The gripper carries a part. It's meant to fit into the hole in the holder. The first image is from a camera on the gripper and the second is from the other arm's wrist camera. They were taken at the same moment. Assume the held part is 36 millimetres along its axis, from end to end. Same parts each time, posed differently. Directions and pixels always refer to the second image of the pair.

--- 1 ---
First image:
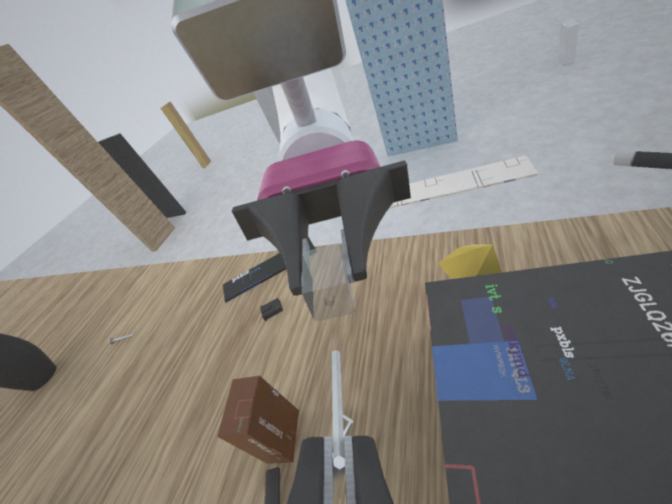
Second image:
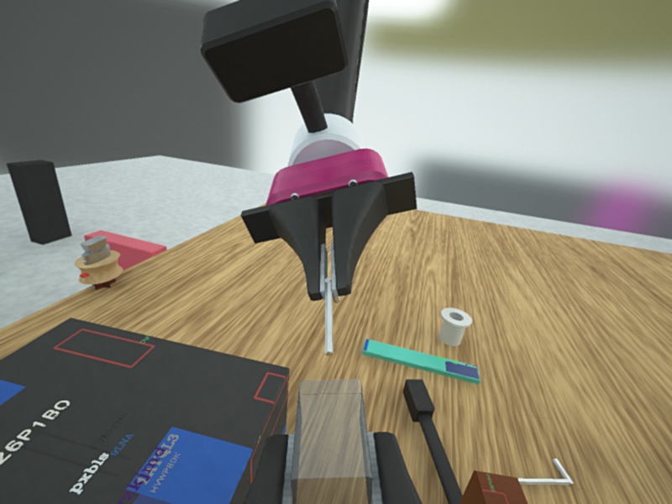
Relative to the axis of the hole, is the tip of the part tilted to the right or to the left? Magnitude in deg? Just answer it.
0 deg
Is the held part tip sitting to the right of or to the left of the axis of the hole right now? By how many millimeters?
left, 0.2 mm
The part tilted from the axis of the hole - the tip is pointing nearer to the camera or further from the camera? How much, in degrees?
further, 11 deg
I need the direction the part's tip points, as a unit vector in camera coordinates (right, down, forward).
[0.02, 0.62, -0.79]

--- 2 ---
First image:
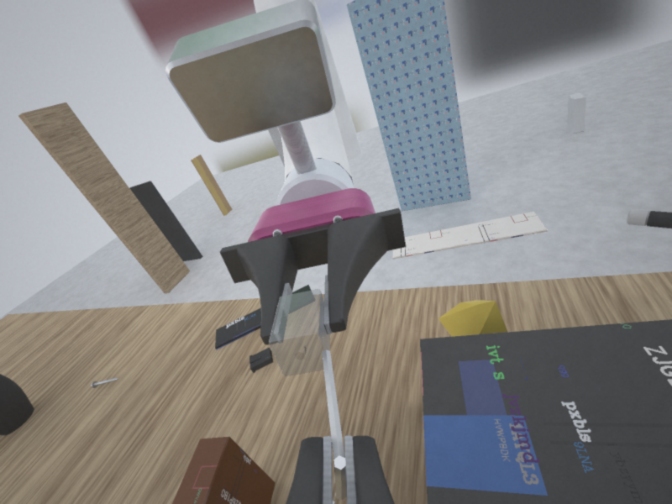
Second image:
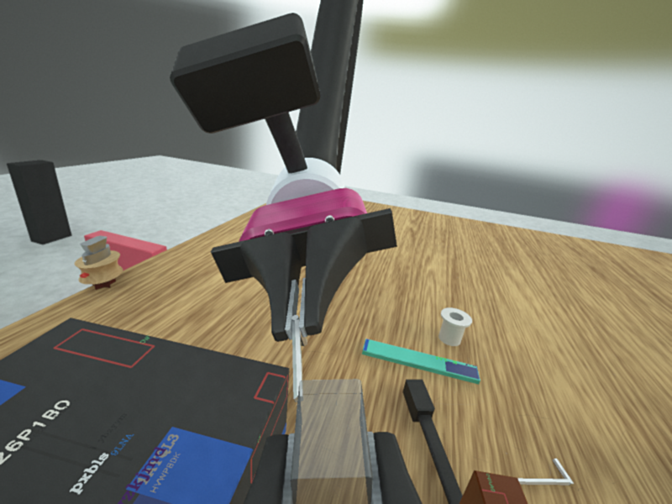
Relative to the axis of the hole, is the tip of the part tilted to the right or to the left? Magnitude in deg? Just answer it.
right, 6 deg
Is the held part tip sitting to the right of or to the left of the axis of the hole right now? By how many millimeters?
left, 8.9 mm
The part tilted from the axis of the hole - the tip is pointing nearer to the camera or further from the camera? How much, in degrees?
nearer, 1 deg
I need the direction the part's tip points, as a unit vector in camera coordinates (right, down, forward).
[0.13, 0.44, -0.89]

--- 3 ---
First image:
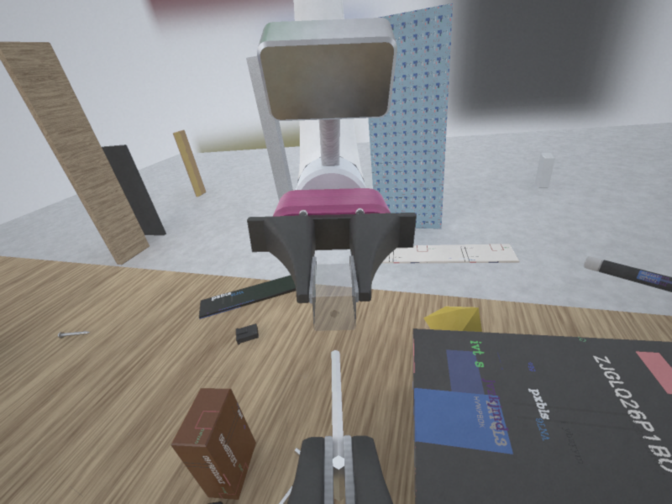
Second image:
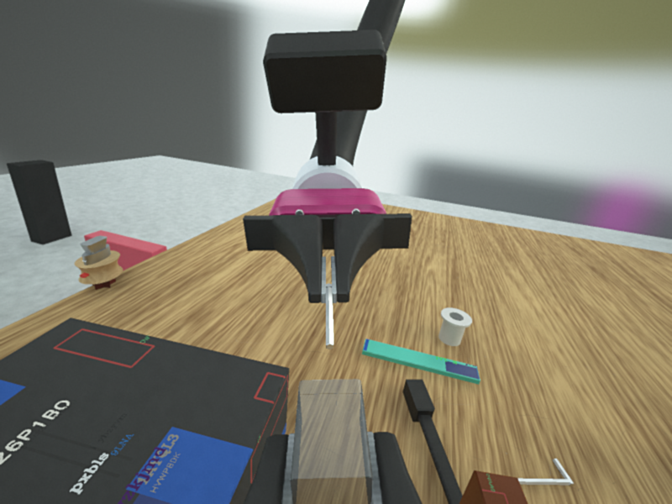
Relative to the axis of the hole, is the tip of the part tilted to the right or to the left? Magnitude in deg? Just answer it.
0 deg
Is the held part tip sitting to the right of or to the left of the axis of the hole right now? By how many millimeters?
0.0 mm
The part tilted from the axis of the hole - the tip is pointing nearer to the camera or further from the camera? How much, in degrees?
0 deg
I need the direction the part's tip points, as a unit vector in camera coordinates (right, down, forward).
[0.02, 0.46, -0.89]

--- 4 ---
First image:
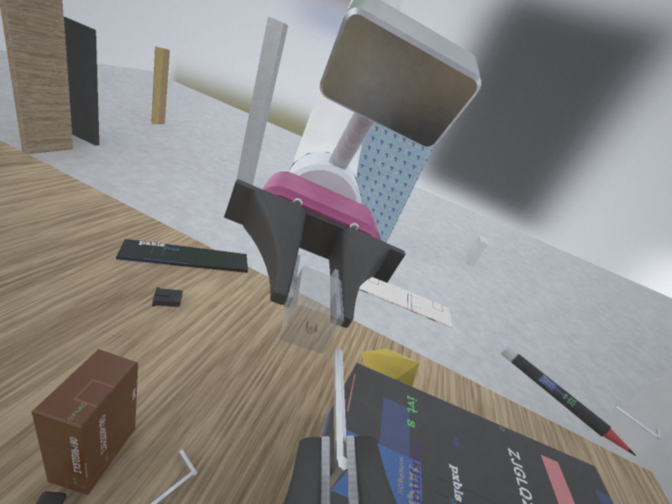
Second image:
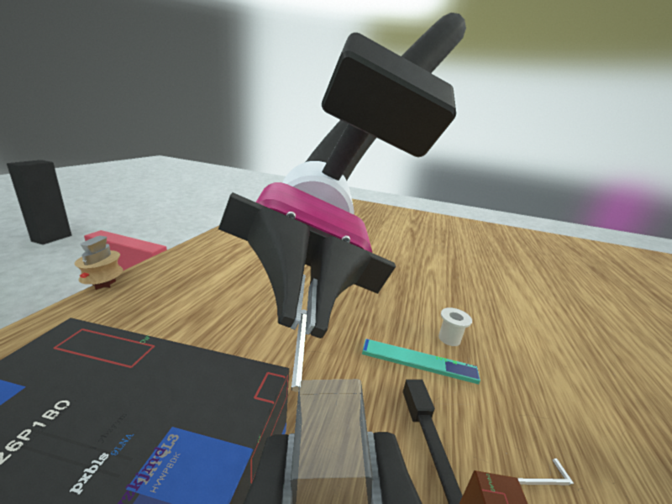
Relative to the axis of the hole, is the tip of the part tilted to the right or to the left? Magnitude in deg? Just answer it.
0 deg
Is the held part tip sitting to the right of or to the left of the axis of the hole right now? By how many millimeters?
left, 10.0 mm
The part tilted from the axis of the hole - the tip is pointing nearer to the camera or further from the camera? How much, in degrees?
nearer, 1 deg
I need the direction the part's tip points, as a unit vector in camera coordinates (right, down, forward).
[0.02, 0.44, -0.90]
